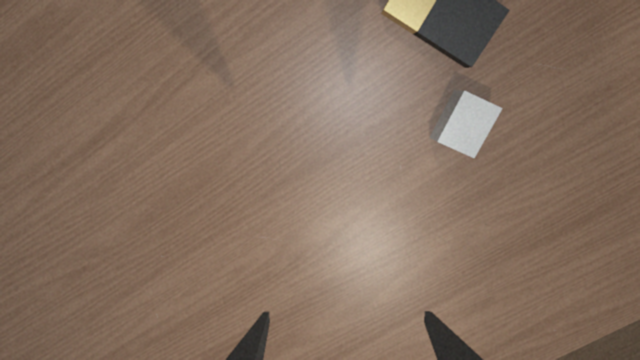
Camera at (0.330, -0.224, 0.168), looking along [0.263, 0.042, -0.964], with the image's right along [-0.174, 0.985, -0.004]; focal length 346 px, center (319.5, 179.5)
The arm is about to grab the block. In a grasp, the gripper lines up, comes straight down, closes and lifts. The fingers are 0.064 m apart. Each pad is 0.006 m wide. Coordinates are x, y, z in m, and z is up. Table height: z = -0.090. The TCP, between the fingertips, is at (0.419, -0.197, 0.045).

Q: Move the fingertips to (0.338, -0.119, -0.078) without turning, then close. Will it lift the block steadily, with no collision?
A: Yes

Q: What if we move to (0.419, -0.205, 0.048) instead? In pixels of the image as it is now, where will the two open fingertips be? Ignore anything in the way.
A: (249, 318) and (407, 318)
